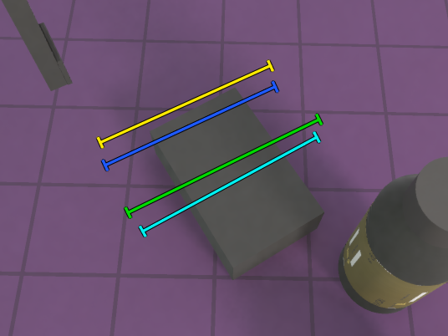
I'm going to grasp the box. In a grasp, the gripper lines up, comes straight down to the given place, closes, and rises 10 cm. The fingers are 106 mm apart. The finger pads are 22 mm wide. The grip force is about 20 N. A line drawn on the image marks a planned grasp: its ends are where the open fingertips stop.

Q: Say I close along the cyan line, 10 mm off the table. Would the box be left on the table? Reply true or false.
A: false
